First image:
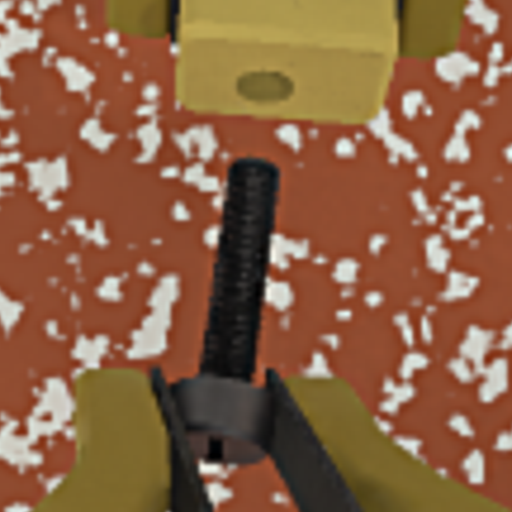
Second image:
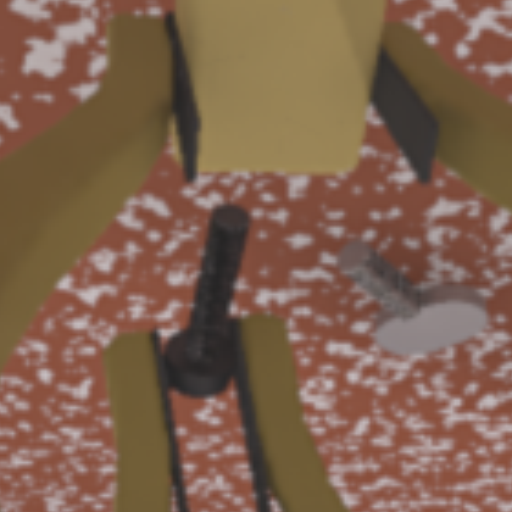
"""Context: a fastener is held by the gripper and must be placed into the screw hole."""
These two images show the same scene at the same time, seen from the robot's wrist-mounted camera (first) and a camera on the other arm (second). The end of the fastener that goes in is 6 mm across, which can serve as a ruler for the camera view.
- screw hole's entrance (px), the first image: [265, 87]
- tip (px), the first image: [254, 169]
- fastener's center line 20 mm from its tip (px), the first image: [231, 337]
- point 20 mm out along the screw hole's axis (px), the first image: [258, 242]
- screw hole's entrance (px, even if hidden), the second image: [244, 136]
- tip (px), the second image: [231, 214]
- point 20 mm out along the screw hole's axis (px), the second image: [230, 252]
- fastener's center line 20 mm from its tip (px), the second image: [208, 319]
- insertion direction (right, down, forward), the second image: [0.05, -0.91, -0.42]
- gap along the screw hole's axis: 11.9 mm
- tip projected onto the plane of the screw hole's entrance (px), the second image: [239, 143]
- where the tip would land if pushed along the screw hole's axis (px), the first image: [258, 78]
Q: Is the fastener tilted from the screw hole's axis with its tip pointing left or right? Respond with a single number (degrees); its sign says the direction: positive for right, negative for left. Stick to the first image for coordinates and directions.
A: 4
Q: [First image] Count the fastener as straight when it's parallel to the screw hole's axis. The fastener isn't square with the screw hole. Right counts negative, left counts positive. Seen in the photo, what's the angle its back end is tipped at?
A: 4°
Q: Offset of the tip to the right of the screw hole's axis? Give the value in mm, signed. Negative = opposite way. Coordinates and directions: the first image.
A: -0.8
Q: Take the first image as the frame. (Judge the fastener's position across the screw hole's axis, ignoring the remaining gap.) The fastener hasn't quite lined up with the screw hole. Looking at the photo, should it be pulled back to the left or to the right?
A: It should be pulled back to the right.
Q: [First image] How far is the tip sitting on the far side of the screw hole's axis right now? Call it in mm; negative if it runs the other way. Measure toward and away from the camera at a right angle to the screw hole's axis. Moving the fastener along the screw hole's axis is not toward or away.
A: -1.8
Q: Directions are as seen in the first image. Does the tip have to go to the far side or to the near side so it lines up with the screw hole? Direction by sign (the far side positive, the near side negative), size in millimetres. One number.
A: 1.8
